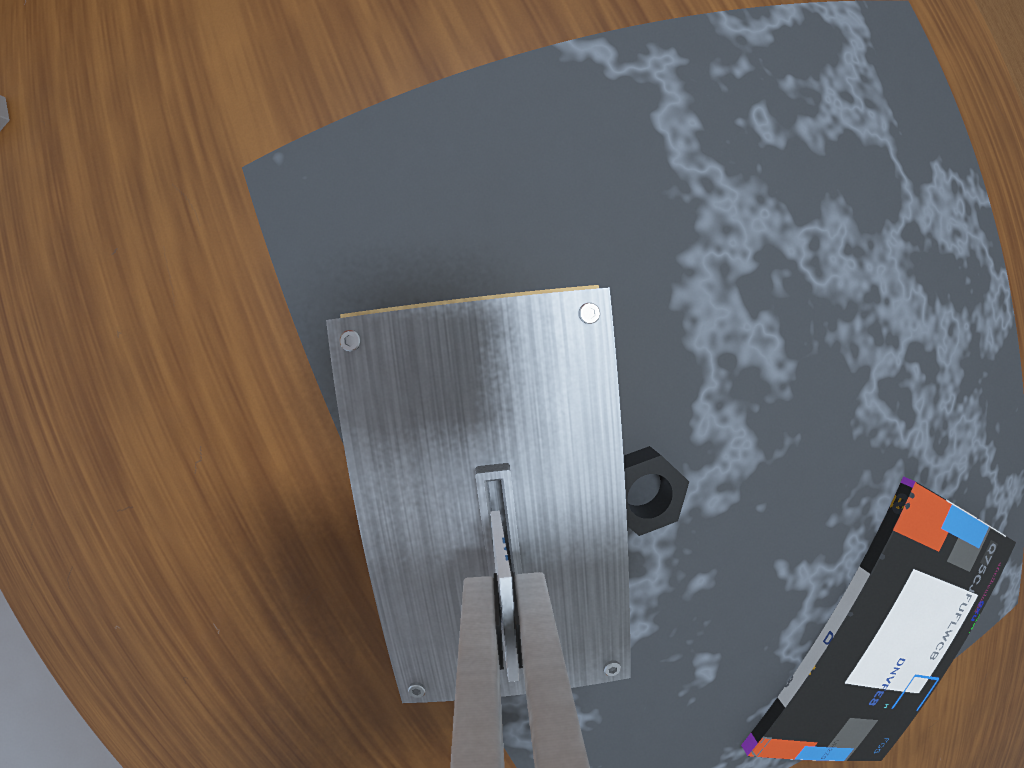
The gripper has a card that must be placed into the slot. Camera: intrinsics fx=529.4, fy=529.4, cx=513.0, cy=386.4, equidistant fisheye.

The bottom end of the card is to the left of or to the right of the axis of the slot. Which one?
left
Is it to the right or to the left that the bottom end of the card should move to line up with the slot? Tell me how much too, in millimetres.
right, 0.8 mm
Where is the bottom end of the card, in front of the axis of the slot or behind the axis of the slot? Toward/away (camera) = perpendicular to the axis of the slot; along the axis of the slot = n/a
behind
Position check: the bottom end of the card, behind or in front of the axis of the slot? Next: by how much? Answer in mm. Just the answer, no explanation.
behind, 6.2 mm
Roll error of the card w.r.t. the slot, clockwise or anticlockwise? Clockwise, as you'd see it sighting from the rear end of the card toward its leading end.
clockwise
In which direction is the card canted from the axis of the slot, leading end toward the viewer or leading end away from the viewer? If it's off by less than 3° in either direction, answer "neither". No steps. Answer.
neither
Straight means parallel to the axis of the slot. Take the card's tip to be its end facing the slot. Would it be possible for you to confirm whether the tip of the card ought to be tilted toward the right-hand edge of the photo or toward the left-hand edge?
It ought to be tilted toward the right-hand edge.
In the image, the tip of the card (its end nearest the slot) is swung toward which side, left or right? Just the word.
left
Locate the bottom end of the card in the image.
(498, 556)
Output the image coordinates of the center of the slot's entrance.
(500, 532)
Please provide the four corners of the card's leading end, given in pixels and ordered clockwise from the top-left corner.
(490, 511), (499, 510), (506, 599), (497, 599)
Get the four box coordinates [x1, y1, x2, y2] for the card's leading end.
[490, 510, 506, 599]
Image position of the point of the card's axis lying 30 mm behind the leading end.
(509, 627)
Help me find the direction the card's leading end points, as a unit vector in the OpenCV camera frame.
[-0.09, -0.15, 0.99]
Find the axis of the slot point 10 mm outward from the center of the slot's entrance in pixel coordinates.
(501, 550)
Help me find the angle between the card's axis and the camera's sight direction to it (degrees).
27°
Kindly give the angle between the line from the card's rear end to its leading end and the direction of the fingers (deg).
3°
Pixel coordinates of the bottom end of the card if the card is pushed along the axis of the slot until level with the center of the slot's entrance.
(498, 556)
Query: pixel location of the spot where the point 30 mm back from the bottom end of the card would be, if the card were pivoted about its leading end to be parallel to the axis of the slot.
(502, 625)
